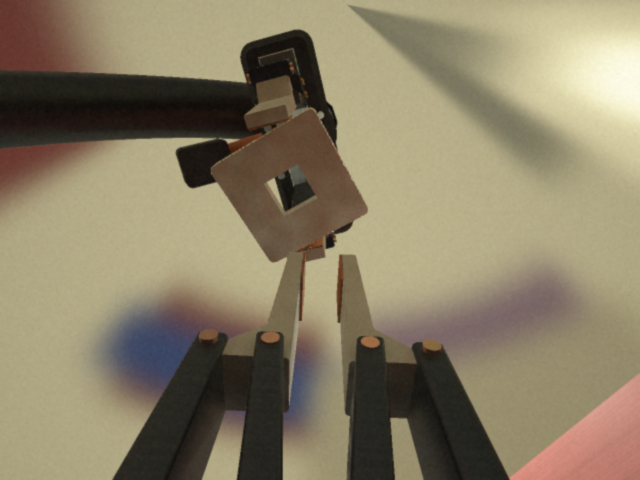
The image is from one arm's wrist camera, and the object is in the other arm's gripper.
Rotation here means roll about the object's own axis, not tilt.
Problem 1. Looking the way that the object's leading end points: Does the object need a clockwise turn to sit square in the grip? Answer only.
No
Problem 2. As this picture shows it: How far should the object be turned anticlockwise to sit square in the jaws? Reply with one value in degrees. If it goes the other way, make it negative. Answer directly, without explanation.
-16
